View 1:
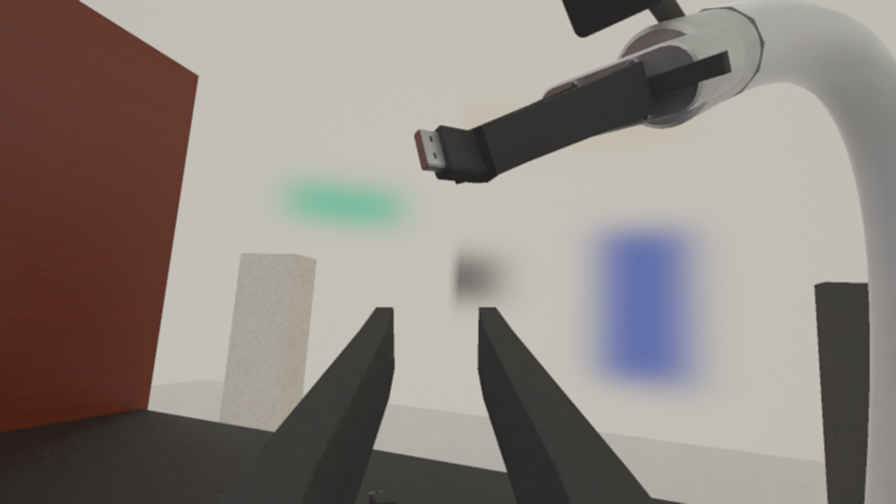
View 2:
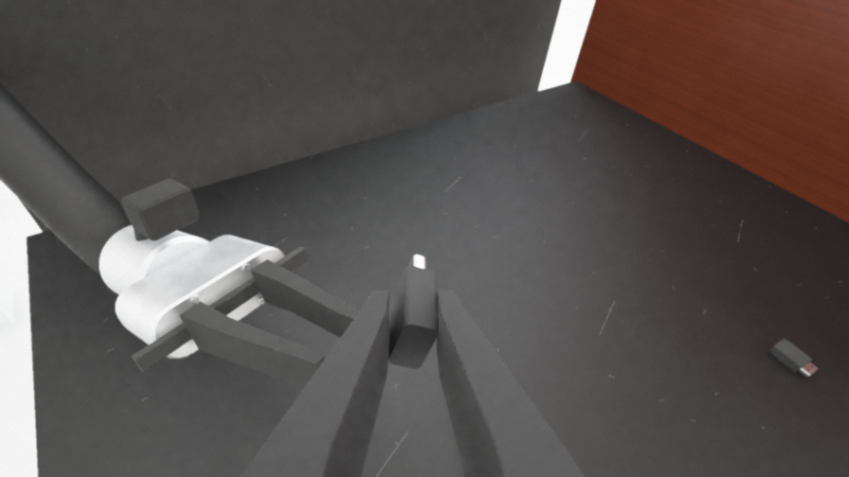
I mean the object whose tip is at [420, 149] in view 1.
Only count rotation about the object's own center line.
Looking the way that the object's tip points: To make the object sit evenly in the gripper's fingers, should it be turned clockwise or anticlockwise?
Anticlockwise
